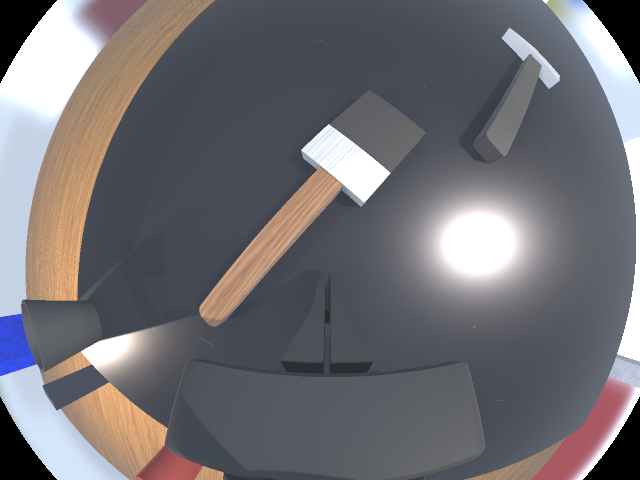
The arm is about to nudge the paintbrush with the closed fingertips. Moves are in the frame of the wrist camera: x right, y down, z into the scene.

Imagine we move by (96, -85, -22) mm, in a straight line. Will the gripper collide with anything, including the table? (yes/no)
no

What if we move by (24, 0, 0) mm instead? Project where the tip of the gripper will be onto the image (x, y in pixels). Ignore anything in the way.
(367, 277)

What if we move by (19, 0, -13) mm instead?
(362, 281)
